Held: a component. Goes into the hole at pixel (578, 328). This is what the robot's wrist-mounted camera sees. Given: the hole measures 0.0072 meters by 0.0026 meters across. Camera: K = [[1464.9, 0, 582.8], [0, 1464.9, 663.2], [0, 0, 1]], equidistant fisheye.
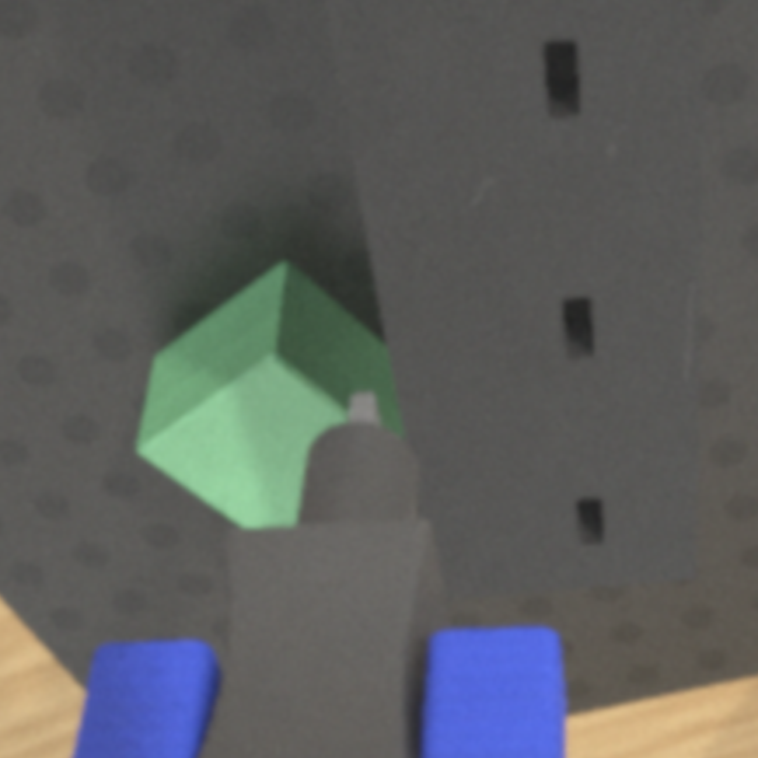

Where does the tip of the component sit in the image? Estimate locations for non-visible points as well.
x=368, y=419
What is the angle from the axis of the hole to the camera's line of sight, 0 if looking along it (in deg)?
40.5°
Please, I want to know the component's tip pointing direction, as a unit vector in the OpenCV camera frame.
[-0.01, -0.80, 0.60]
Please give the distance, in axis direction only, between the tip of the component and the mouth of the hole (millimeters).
6.3 mm
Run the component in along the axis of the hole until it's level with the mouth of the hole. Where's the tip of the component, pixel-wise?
x=371, y=371
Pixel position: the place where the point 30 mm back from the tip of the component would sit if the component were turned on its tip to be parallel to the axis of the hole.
x=358, y=696
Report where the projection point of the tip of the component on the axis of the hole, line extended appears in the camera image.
x=583, y=375
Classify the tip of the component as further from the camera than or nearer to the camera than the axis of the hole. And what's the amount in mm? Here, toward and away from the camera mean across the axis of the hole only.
Further, 4.5 mm
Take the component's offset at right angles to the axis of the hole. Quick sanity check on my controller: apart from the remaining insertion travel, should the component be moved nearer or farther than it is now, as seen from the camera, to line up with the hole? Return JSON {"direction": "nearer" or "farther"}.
{"direction": "nearer"}
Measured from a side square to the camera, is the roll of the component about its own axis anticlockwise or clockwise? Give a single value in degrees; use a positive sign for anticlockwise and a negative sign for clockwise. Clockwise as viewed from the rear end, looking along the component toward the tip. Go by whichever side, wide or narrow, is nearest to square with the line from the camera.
14.1
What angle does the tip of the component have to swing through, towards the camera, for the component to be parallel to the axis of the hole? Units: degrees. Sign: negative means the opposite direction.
-0.1
